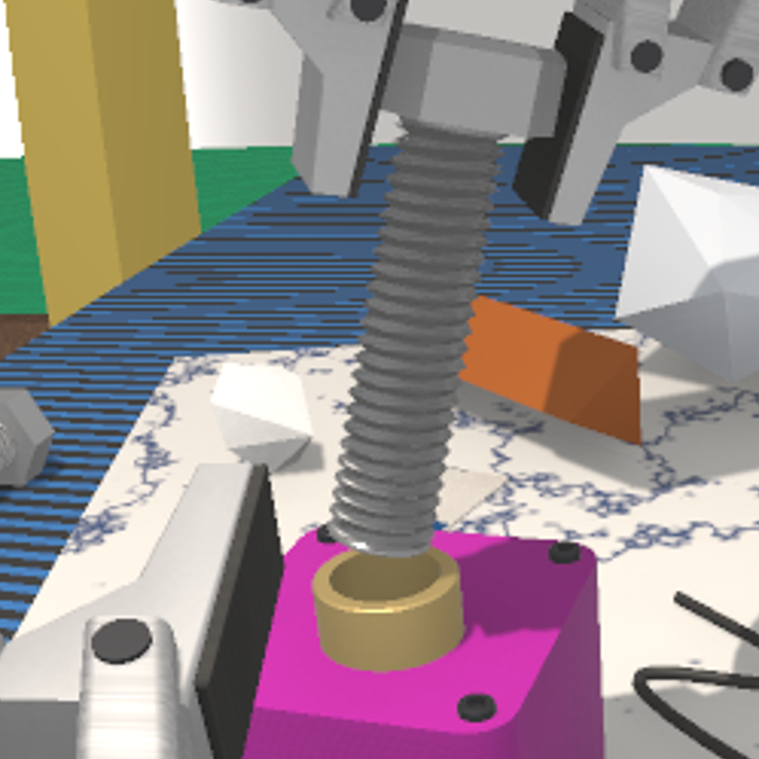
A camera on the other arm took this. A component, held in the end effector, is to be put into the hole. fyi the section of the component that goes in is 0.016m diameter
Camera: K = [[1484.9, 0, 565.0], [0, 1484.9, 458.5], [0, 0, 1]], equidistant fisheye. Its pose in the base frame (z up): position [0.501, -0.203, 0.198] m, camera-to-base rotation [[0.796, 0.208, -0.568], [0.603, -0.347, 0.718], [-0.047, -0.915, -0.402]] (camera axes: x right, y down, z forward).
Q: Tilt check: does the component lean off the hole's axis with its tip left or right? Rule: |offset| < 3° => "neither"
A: Left
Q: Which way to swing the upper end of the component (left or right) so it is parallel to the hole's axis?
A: Left
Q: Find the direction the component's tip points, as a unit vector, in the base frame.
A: [-0.12, -0.25, -0.96]
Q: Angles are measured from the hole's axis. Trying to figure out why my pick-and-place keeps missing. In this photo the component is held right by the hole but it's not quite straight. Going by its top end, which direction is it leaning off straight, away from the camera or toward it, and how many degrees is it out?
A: Away from the camera, 5°
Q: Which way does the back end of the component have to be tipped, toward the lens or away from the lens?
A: Toward the lens
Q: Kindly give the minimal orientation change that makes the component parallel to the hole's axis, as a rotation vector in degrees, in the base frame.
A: [14, -7, 0]
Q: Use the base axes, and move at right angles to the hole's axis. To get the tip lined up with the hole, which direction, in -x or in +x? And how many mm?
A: +x, 0.8 mm
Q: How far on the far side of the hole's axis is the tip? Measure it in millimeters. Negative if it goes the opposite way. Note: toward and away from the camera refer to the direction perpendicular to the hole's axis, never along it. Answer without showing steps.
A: 0.9
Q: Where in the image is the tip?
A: (379, 538)
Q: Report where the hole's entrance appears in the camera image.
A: (385, 574)
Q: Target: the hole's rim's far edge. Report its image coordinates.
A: (382, 549)
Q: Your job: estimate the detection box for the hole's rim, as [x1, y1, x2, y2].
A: [329, 548, 441, 601]
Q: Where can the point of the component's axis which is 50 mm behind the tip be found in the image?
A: (439, 201)
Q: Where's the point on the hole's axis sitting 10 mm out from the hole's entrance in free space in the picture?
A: (378, 513)
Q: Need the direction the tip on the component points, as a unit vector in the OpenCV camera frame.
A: [-0.20, 0.94, 0.27]
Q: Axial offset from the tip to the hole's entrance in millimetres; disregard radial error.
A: 5.5 mm
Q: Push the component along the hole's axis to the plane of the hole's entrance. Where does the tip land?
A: (383, 571)
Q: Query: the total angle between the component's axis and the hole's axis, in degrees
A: 16°
